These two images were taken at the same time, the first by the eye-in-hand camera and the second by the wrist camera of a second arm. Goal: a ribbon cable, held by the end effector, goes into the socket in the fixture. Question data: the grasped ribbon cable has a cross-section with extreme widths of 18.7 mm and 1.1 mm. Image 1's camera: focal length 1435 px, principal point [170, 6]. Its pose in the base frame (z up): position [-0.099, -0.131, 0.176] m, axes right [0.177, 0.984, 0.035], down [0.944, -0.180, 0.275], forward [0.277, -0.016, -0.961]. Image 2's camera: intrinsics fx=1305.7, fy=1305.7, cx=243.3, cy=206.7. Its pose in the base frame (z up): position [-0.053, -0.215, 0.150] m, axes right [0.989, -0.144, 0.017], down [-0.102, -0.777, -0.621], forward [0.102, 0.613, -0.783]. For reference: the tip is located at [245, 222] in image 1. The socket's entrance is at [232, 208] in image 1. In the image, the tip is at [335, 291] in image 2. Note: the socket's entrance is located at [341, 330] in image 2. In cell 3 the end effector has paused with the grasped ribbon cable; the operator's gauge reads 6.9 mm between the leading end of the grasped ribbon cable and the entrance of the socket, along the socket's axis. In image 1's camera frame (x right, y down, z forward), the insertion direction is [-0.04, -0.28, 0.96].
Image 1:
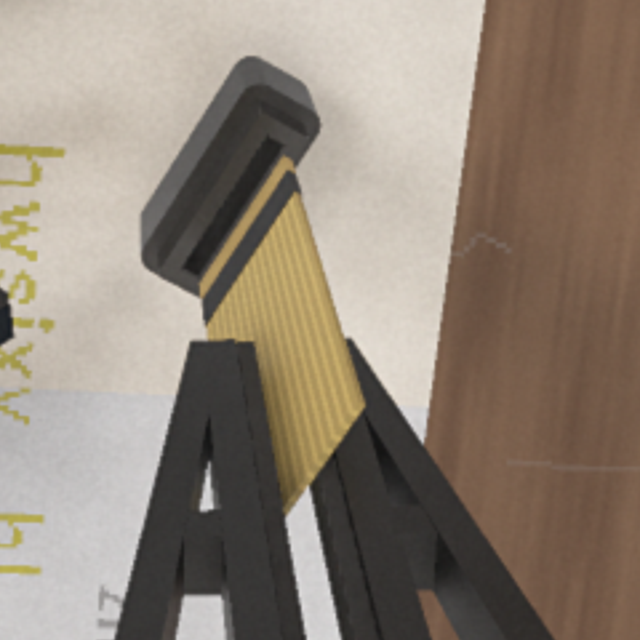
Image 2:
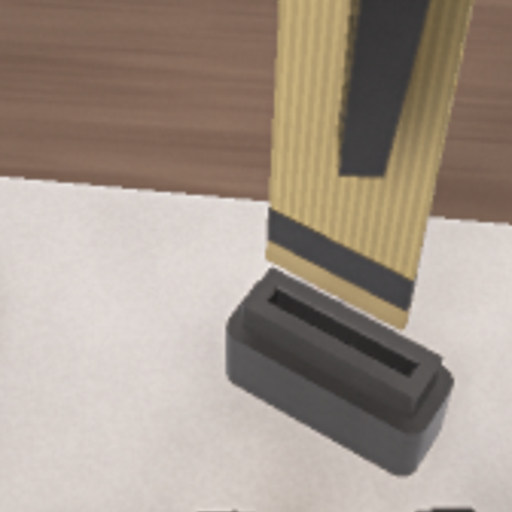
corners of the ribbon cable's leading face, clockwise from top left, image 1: [283, 155], [291, 160], [207, 288], [199, 284]
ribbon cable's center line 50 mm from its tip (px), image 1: [296, 478]
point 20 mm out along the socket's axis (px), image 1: [247, 285]
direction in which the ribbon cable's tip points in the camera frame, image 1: [-0.04, -0.28, 0.96]
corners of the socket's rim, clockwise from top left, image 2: [277, 287], [417, 362], [408, 375], [267, 299]
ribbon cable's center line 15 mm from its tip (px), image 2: [344, 213]
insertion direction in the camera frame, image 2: [-0.02, 0.62, 0.78]
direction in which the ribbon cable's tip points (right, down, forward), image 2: [-0.02, 0.62, 0.78]
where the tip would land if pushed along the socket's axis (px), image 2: [330, 324]
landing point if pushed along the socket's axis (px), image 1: [240, 198]
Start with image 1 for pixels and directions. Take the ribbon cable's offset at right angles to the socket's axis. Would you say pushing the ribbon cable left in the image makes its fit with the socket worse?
No
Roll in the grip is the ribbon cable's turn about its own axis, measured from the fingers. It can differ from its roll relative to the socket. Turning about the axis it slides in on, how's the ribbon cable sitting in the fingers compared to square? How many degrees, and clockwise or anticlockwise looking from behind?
31 degrees clockwise
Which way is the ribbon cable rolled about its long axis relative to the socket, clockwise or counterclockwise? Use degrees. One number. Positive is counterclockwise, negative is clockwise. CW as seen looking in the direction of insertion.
0
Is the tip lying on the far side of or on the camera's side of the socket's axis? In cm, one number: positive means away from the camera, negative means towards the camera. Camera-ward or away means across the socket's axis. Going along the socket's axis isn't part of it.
-0.1
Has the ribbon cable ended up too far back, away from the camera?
No
